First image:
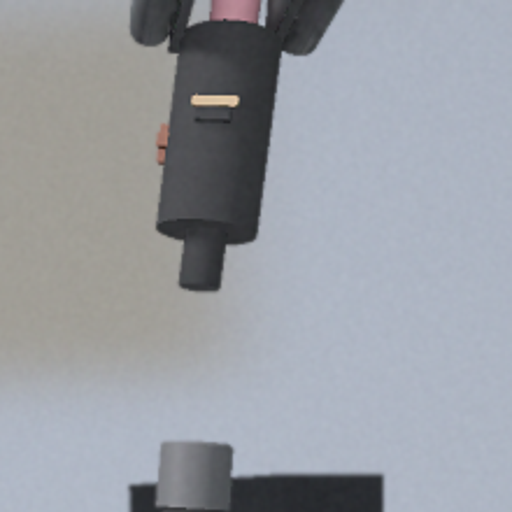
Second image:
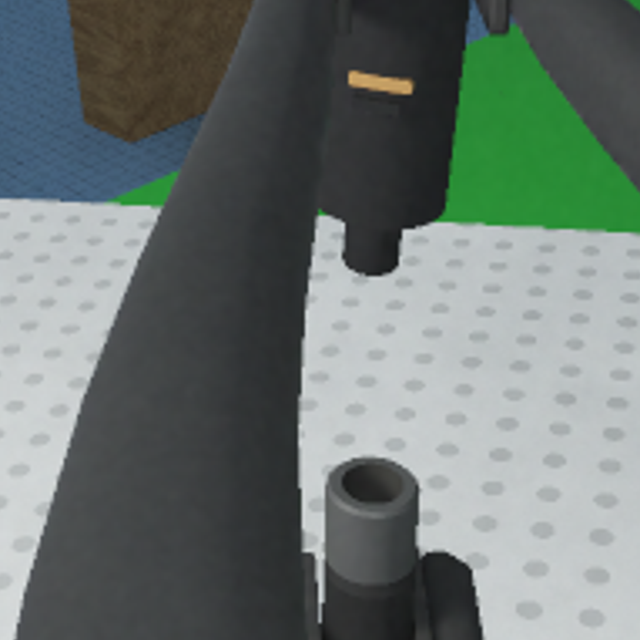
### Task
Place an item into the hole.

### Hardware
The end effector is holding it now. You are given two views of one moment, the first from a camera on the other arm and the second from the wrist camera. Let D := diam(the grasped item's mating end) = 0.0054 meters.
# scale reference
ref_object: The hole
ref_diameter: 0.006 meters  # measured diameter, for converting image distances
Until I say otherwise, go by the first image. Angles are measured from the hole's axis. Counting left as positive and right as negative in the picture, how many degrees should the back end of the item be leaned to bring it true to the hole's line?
3°
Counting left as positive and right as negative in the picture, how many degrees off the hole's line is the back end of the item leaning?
-3°
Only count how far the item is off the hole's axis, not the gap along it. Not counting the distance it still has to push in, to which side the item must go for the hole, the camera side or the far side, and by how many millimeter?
To the camera side, 6.6 mm.
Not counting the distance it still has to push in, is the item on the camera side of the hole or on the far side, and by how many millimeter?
On the far side, 6.6 mm.
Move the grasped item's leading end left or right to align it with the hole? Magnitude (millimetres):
1.1 mm right
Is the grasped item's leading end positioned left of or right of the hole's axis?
Left
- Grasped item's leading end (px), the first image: (199, 288)
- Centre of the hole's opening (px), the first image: (197, 442)
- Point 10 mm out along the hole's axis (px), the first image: (202, 360)
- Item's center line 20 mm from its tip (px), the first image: (219, 129)
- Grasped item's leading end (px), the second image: (370, 262)
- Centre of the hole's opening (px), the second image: (372, 483)
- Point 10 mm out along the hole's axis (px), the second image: (376, 393)
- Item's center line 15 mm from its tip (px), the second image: (385, 118)
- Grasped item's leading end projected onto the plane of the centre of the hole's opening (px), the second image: (363, 440)
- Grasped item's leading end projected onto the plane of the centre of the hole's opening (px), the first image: (188, 445)
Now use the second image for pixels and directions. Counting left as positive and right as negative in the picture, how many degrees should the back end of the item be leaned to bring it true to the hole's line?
3°
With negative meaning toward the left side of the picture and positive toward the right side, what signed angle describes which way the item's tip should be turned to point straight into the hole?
+3°
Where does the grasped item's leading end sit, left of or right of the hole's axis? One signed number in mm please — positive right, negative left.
-1.1
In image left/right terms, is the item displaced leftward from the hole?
Yes
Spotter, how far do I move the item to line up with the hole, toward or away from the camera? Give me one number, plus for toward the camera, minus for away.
+6.6 mm
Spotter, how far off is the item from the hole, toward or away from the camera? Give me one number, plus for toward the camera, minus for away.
-6.6 mm
